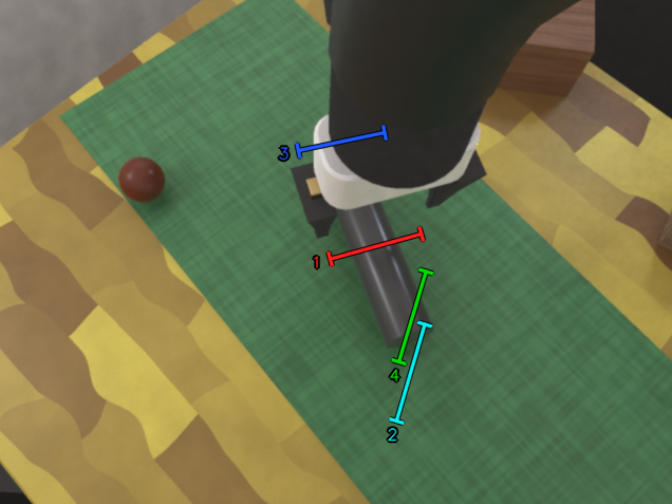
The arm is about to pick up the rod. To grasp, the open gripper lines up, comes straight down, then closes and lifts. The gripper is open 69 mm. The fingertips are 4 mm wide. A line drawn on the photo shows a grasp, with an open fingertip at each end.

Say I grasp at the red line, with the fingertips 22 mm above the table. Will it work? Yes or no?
Yes
